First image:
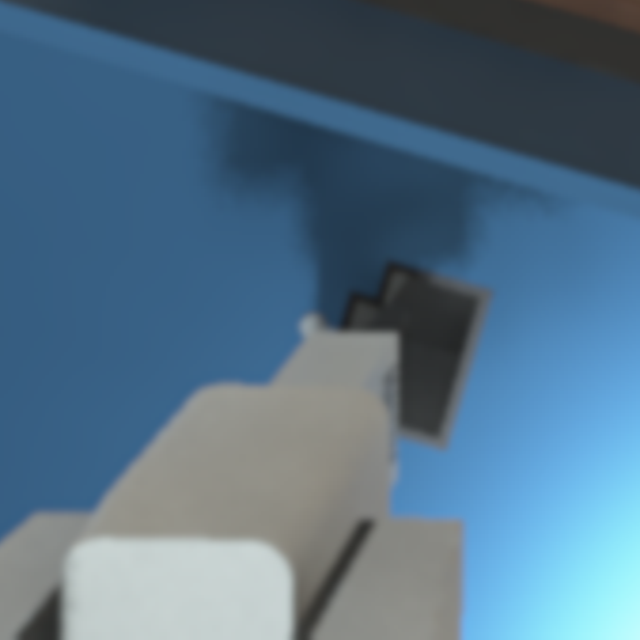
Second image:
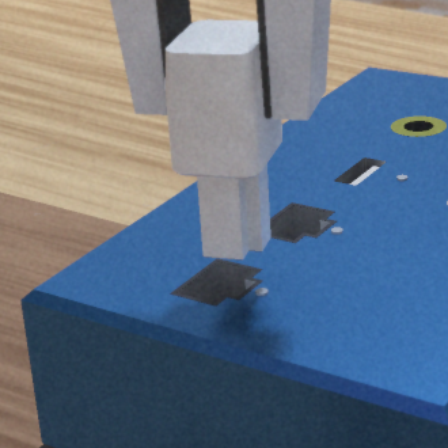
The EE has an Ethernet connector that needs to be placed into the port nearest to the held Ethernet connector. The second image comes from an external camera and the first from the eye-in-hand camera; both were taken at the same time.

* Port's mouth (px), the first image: (417, 355)
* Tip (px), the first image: (355, 404)
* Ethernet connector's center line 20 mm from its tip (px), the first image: (265, 540)
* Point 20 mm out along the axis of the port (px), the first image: (342, 475)
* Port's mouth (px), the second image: (216, 281)
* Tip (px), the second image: (233, 243)
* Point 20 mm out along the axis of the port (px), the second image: (208, 169)
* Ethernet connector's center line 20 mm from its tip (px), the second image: (226, 127)
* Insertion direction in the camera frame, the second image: [0.09, 0.88, 0.46]
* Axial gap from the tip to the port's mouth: 6.8 mm
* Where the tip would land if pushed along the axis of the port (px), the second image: (236, 280)
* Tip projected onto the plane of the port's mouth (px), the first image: (380, 366)
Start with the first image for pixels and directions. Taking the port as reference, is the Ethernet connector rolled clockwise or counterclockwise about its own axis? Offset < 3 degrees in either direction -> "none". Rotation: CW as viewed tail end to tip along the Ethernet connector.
Counterclockwise
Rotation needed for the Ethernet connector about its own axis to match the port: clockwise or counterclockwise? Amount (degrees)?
16 degrees clockwise
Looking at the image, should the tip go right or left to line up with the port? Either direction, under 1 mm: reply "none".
Right
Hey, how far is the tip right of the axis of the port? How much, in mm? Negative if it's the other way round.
-3.0
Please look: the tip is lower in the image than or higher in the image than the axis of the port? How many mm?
1.0 mm lower
